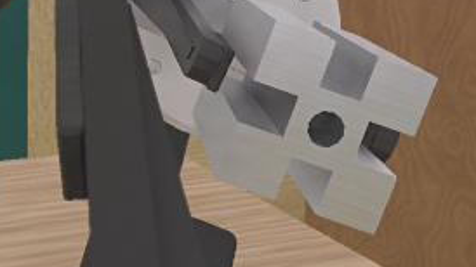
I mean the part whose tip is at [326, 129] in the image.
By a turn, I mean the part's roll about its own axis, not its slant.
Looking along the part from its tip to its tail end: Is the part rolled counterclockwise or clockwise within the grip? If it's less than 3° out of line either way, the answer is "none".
counterclockwise
